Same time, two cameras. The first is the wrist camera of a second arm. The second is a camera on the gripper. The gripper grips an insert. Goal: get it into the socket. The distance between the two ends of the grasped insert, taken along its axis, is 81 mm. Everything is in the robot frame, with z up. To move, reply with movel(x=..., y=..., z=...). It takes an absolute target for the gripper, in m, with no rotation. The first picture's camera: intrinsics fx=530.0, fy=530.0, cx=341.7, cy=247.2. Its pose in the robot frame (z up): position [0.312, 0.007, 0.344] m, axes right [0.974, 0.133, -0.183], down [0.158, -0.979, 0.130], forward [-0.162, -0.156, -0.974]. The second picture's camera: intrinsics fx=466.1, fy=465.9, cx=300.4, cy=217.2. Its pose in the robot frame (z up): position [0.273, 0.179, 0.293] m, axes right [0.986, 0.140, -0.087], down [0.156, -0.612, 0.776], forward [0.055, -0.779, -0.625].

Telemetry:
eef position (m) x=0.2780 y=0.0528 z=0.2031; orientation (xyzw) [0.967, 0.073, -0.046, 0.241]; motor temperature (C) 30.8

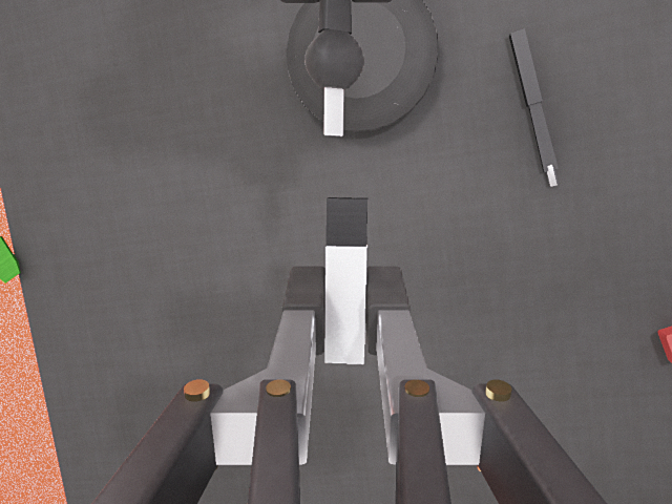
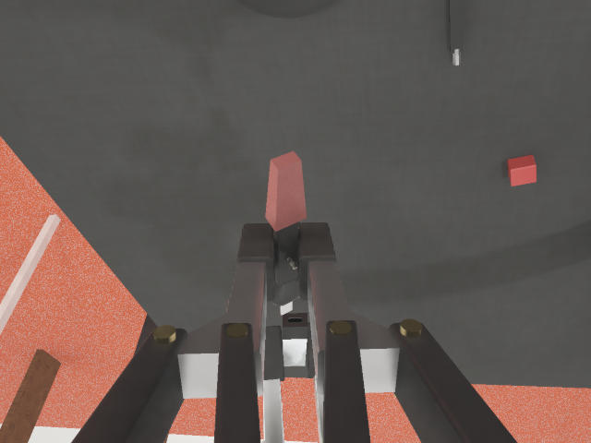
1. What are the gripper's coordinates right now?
x=0.2780 y=0.0528 z=0.2031
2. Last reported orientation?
[0.967, 0.073, -0.046, 0.241]
